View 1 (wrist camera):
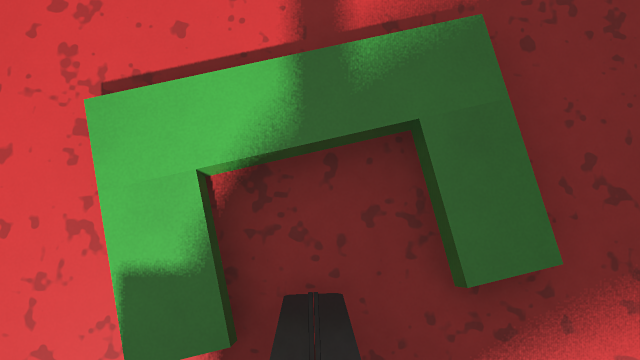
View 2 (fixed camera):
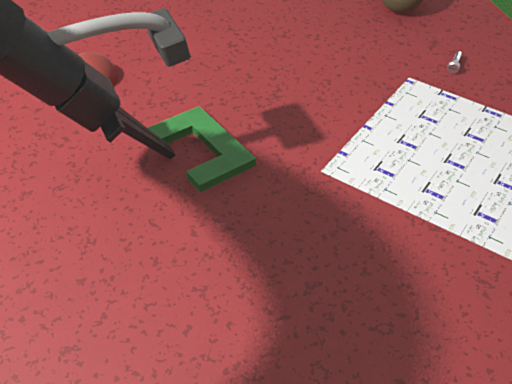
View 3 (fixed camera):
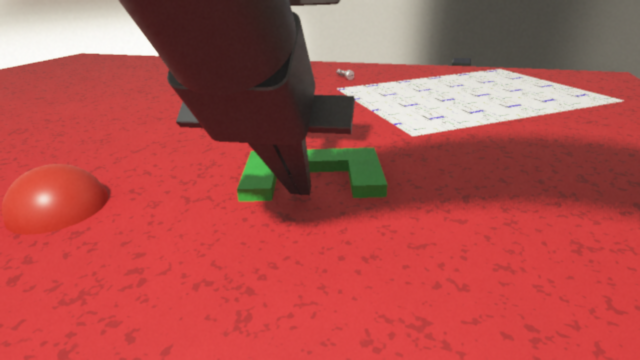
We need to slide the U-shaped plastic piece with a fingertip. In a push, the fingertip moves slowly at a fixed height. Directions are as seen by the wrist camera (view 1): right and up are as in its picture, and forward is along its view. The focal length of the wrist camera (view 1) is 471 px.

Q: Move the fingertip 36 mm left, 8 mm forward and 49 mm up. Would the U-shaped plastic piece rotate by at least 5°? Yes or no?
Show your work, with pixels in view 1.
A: The push goes from [313, 302] to [182, 116].
In view 1, it goes mostly up.
The center of mass is at [311, 159].
The push's line passes left of the center of mass.
Pushing up, left of the center of mass, turns it clockwise.
Answer: Yes
